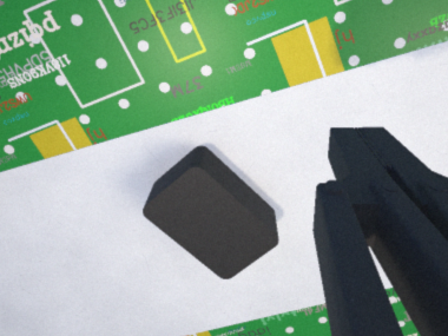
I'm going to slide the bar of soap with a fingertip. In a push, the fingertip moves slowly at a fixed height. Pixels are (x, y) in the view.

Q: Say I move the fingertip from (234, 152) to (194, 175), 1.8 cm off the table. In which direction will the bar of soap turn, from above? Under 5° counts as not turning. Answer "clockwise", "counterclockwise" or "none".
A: counterclockwise
